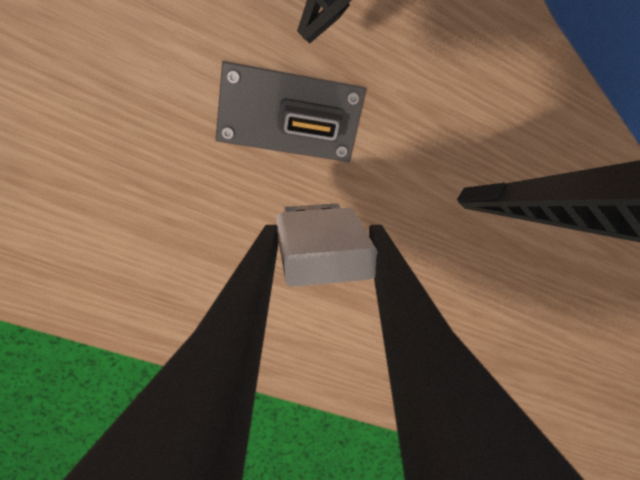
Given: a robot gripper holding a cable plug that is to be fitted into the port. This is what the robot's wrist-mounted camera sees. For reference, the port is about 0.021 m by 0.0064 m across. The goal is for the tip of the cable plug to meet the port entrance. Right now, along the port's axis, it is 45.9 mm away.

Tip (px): (311, 212)
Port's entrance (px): (311, 127)
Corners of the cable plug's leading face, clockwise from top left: (283, 206), (339, 202), (339, 217), (284, 221)
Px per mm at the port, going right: 2.3
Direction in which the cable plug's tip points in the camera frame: [-0.16, -0.43, 0.89]
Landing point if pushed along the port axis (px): (305, 168)
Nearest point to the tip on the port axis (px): (319, 163)

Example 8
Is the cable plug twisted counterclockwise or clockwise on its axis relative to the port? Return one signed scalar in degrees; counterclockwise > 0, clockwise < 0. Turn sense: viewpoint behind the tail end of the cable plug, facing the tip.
11

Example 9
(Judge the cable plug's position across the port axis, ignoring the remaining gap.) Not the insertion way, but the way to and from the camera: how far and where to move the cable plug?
18 mm closer to the camera

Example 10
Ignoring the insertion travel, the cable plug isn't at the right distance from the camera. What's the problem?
It's too far from the camera.

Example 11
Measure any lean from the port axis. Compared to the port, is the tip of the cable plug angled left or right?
Left.

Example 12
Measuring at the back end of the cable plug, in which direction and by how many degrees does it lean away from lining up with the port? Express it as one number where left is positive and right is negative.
-5°

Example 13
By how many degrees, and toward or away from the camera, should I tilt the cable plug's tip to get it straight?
2 degrees, toward the camera.

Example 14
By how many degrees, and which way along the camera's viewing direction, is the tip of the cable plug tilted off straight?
2° away from the camera
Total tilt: 5 degrees
